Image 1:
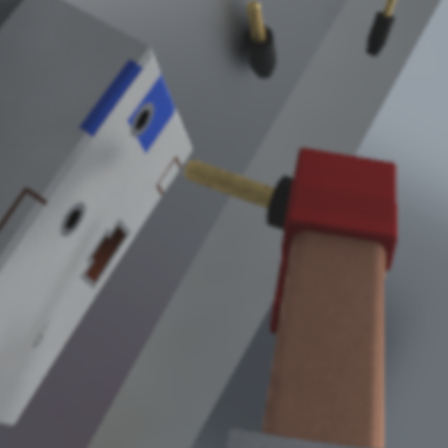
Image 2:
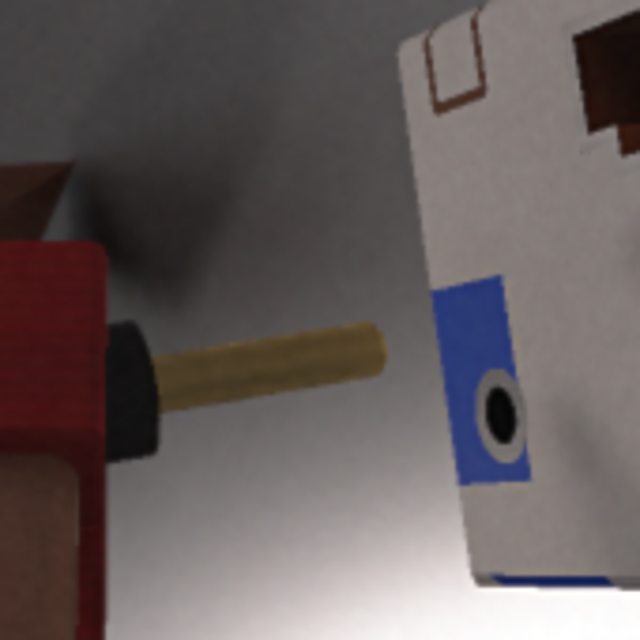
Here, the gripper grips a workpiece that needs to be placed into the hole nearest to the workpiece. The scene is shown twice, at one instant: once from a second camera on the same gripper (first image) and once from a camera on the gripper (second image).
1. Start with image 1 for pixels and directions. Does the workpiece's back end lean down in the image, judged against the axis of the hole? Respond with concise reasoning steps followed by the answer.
Leading end at (188, 168)
10 mm back along its center line: (236, 186)
If it were straight, that would be at (233, 194)
The difference has a component of 8.6 px up in the image
At about 5.53 px/mm, that's 8.6 / 5.53 = 1.6 mm
Its back end leans asin(1.6 / 10) = 9° that way, so its leading end points down in the image
Final answer: No
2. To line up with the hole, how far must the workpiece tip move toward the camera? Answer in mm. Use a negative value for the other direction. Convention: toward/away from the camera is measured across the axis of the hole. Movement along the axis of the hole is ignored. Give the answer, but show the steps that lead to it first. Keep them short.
Image 1: leading end at (188, 168), hole at (142, 120)
Image 2: leading end at (380, 347), hole at (501, 415)
Let g be the gap along the axis, d the offset away from image 1's camera, and s the offset downward in image 1
s ≈ 3.6 mm
In image 1 it looks 11.7 mm out along the axis: 0.91 g + 0.42 d - 0.01 s = 11.7
In image 2 it looks -5.7 mm across the axis (down is positive): -0.97 d - 0.26 s = -5.7
Solving: g = 10.6 mm, d = 4.9 mm
Final answer: 4.9
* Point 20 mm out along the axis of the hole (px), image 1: (233, 171)
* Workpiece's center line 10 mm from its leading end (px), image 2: (248, 369)
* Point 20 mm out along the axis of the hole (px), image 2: (258, 441)
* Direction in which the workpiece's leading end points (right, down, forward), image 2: [0.96, -0.12, 0.26]
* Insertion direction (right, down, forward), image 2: [0.93, -0.02, 0.38]
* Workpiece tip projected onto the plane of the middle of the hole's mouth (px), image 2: (506, 335)
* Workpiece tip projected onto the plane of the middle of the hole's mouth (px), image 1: (142, 142)
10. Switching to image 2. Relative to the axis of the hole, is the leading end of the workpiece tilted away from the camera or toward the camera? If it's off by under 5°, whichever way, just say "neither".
Toward
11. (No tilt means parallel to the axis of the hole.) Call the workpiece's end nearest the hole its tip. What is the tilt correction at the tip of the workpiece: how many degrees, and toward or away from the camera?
8° away from the camera
